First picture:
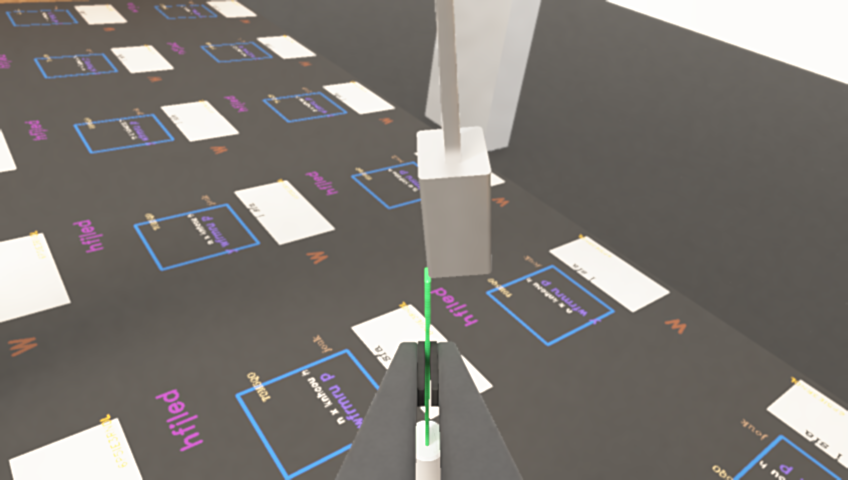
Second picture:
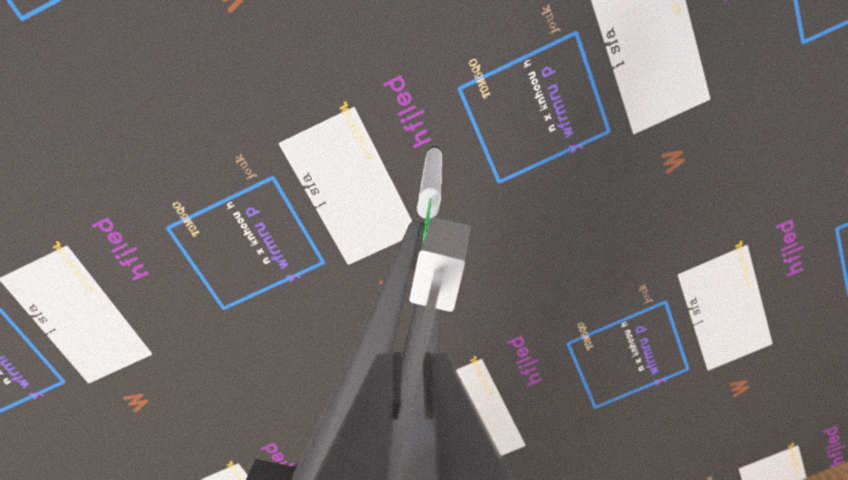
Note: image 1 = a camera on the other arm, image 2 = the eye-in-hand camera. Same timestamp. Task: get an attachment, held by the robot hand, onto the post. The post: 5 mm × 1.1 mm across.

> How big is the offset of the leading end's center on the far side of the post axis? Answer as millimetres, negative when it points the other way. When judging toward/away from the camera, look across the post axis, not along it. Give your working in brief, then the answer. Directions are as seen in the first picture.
The first picture: leading end at x=457, y=249, post at x=427, y=273
The second picture: leading end at x=445, y=244, post at x=425, y=244
Let g be the gap along the axis, d the offset away from the first picture's camera, and s the offset to the right in the first picture
s ≈ 5.6 mm
In the first picture it looks 4.7 mm out along the axis: 0.82 g + 0.57 d - 0.02 s = 4.7
In the second picture it looks -0.7 mm out along the axis: 0.33 g - 0.93 d + 0.15 s = -0.7
Solving: g = 3.8 mm, d = 3.0 mm
Answer: 3.0
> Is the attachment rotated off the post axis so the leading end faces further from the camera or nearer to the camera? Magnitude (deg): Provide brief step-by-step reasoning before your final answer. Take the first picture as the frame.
If it were straight, the attachment would be seen about 58° from end-on
It's seen about 49° from end-on
Its rear end leans 58 - 49 = 9° nearer to the camera, so its leading end points further from the camera
Answer: Further, 9°
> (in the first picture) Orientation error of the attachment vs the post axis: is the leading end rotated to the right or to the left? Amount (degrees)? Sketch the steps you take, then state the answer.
Leading end at x=457, y=249
30 mm back along its center line: x=449, y=110
If it were straight, that would be at x=462, y=99
The difference has a component of 12.5 px to the left
At about 6.02 px/mm, that's 12.5 / 6.02 = 2.1 mm
Its rear end leans asin(2.1 / 30) = 4° that way, so its leading end points to the right
Answer: Right, 4°
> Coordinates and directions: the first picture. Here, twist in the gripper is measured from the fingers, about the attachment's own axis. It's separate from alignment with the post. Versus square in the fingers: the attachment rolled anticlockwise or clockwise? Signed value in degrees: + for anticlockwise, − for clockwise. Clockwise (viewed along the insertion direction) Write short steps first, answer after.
Across its leading end, its midline runs from x=427, y=251 to x=487, y=247
Square in the fingers, that would run from x=427, y=255 to x=486, y=244
So it's rolled about 10° clockwise
Answer: -10
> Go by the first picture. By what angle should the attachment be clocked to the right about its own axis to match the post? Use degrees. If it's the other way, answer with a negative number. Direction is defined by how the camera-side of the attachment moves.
-1
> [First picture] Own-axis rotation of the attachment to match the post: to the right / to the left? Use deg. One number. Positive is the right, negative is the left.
-1
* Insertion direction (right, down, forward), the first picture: [0.00, 0.85, 0.52]
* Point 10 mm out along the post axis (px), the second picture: x=423, y=256
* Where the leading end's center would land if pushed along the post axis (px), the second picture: x=445, y=240
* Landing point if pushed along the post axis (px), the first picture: x=456, y=265
